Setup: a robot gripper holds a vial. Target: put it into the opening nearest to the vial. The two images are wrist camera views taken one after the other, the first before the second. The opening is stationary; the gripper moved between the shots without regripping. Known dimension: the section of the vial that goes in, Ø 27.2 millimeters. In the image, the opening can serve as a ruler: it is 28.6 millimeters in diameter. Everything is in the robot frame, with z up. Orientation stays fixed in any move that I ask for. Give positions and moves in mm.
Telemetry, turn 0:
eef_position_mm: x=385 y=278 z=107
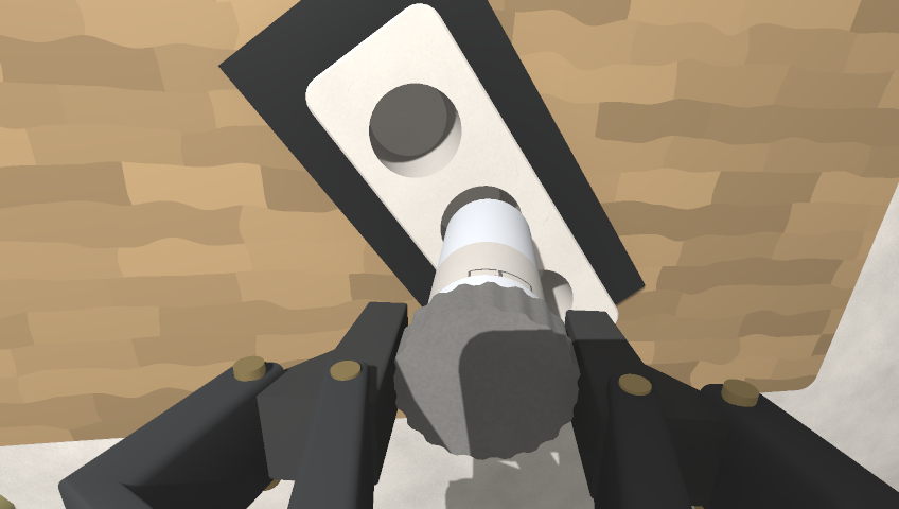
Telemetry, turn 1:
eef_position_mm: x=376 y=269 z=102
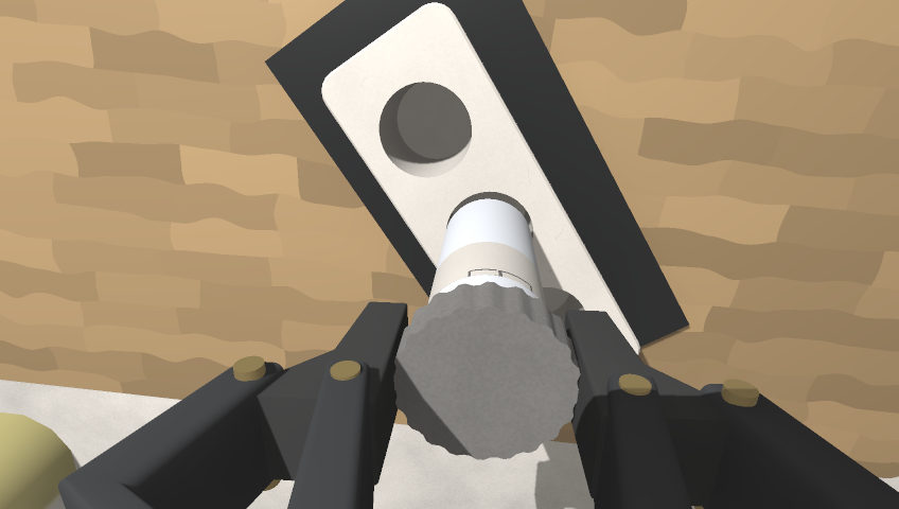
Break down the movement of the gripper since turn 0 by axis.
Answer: x=-9 y=-9 z=-5
